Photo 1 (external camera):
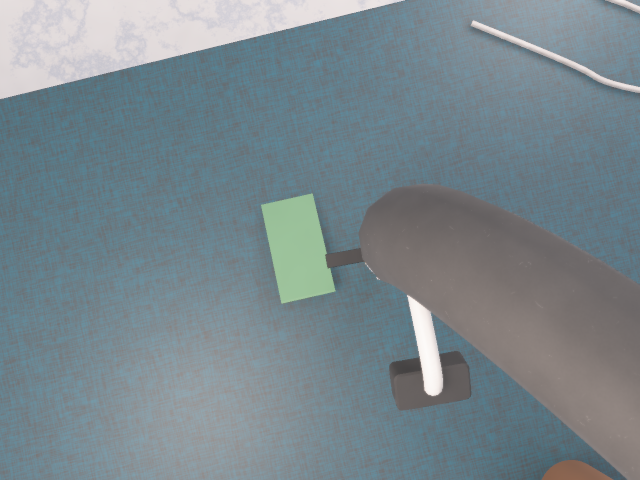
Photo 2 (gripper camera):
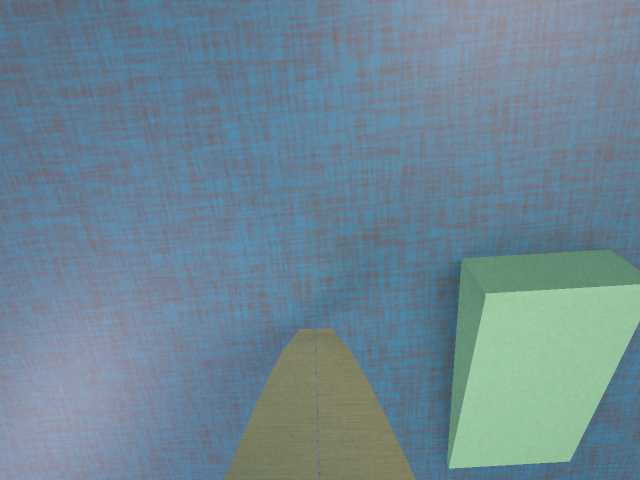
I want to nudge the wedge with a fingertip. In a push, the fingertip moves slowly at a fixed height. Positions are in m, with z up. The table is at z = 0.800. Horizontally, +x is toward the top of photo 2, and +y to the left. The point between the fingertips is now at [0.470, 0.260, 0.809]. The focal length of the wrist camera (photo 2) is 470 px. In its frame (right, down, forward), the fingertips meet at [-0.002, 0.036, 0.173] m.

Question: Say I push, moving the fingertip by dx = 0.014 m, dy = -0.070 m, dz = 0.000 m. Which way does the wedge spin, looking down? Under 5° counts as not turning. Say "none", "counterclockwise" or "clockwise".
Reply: clockwise

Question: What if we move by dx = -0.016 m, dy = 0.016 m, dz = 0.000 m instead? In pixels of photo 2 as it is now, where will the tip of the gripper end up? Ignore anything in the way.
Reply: [272, 372]
